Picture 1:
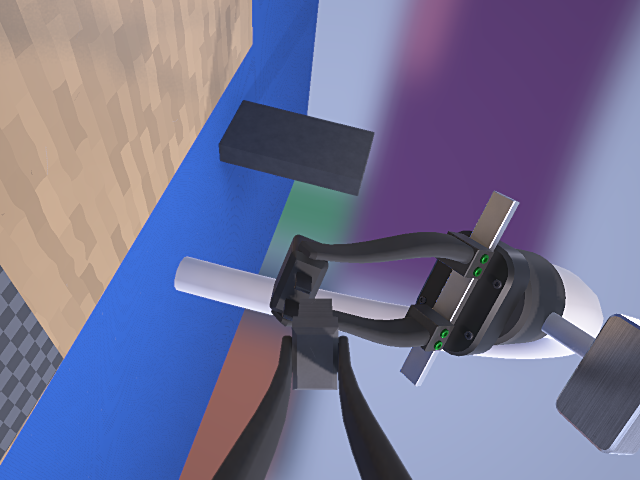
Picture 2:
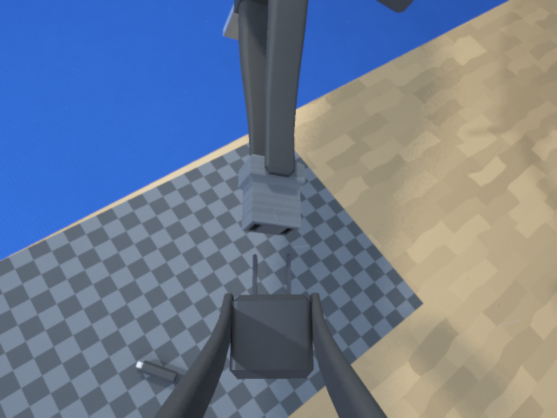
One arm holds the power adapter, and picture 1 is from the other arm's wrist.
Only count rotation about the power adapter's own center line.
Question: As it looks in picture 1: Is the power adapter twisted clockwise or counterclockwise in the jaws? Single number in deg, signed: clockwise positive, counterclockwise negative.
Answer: 0

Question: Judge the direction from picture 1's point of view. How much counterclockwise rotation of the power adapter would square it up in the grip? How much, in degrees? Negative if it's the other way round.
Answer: 0
